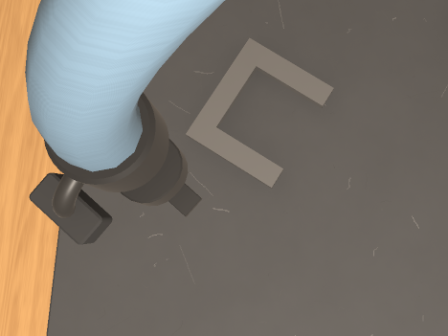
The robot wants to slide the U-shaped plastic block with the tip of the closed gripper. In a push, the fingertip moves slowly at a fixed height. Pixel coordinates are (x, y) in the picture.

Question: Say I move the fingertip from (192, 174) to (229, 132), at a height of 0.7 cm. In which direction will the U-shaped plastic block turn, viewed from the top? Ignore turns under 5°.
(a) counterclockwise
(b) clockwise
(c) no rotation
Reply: c
